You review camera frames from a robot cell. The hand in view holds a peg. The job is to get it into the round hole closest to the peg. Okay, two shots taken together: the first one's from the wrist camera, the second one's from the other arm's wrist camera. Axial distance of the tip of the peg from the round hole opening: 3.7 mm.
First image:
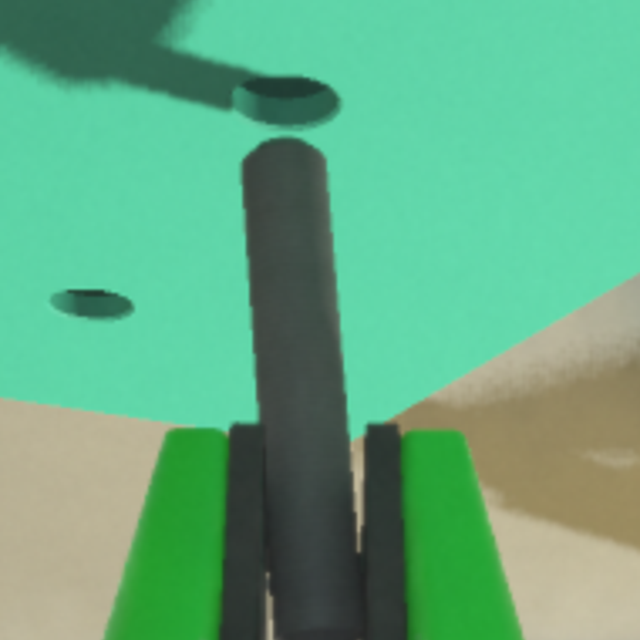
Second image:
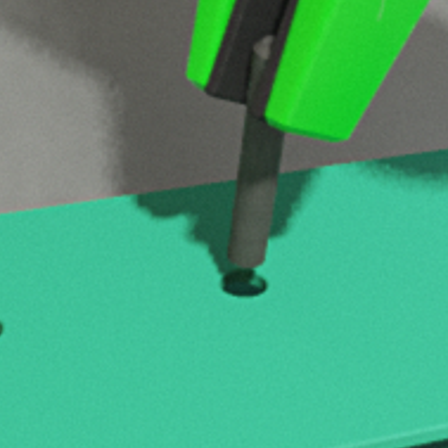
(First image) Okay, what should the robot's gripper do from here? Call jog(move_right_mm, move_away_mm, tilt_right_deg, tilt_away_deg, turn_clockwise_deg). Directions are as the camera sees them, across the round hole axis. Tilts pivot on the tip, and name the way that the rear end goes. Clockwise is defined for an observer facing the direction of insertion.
jog(0.1, 0.2, -5, 0, 0)
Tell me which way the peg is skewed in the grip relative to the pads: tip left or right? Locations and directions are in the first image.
Left
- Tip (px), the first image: (282, 149)
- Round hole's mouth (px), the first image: (284, 104)
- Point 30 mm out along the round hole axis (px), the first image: (279, 508)
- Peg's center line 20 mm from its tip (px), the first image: (302, 417)
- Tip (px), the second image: (245, 261)
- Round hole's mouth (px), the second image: (243, 282)
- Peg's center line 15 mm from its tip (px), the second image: (257, 179)
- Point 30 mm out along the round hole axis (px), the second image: (255, 105)
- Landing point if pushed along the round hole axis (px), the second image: (244, 281)
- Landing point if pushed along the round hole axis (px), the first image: (282, 102)
